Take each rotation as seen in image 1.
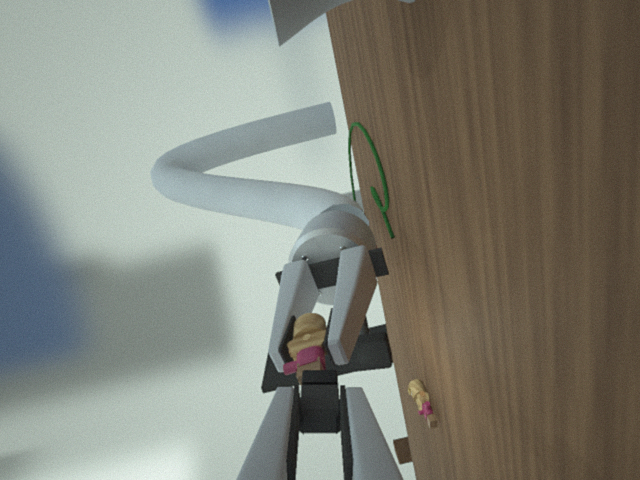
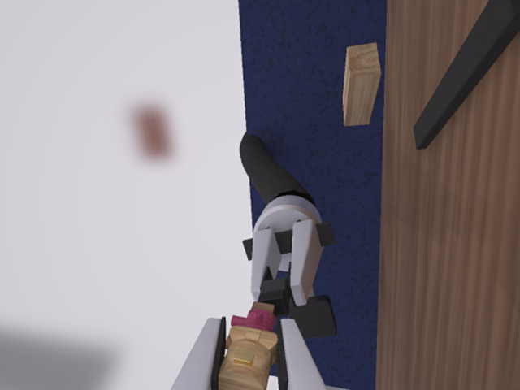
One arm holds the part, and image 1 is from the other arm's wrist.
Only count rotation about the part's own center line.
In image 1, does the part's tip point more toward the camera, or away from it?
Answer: Toward
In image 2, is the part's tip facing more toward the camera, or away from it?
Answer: Away
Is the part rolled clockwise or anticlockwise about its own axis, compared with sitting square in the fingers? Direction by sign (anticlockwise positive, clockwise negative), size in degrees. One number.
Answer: 0.2
